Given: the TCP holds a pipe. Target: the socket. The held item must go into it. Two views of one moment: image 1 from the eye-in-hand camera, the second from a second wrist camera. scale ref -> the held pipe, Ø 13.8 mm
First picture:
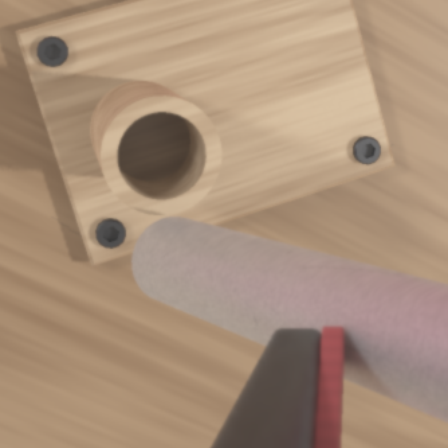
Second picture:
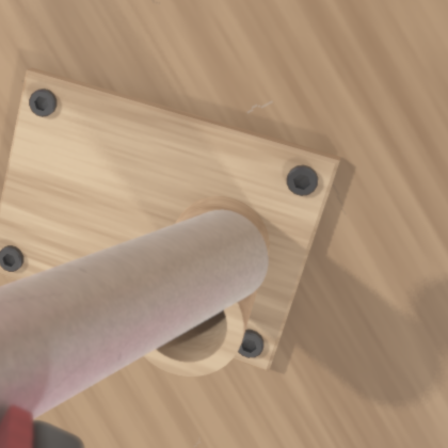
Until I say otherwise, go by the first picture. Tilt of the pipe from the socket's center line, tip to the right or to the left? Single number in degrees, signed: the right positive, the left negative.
-18
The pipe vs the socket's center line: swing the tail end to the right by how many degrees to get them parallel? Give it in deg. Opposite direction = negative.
-18
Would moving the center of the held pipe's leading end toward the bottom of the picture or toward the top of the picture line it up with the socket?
up
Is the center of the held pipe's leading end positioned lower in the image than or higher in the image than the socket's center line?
lower
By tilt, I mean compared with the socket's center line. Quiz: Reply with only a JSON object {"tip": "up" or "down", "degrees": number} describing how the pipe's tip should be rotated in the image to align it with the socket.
{"tip": "up", "degrees": 3}
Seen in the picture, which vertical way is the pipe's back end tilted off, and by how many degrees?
Up, 3°
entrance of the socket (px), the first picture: [162, 155]
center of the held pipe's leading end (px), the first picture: [172, 259]
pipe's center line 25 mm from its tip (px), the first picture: [247, 284]
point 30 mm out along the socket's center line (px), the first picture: [186, 185]
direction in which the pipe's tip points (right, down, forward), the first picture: [-0.56, -0.05, 0.83]
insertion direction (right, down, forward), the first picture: [-0.27, -0.12, 0.95]
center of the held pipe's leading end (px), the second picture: [225, 254]
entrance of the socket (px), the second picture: [182, 321]
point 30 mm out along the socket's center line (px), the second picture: [137, 418]
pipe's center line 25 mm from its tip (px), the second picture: [138, 294]
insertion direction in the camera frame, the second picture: [0.34, -0.25, 0.91]
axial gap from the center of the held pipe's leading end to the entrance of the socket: 5.0 mm
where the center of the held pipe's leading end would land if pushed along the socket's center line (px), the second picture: [229, 243]
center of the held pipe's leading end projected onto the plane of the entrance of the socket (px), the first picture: [168, 252]
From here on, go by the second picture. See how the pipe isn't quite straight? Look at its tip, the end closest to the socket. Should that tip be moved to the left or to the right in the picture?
Left
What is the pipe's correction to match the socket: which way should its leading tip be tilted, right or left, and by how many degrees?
Left, 18 degrees
